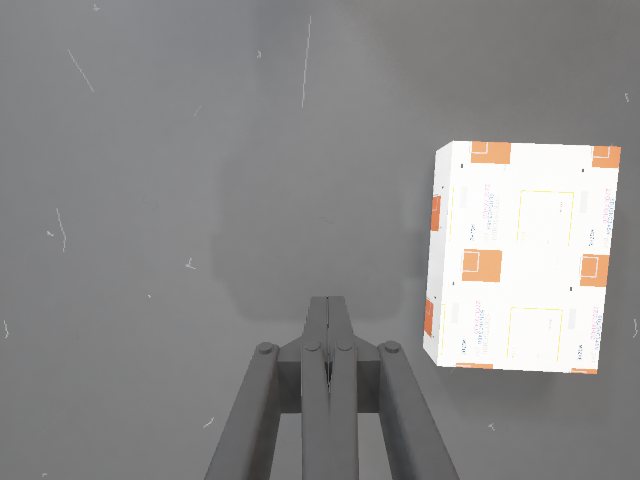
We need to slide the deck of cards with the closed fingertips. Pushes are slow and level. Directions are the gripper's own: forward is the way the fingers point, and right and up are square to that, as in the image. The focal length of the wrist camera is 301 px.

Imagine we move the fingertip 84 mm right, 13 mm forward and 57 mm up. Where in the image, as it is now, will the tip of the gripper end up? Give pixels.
[515, 183]

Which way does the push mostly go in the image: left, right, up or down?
right

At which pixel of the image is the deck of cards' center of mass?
[512, 256]

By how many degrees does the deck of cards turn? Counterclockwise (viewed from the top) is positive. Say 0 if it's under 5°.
-32
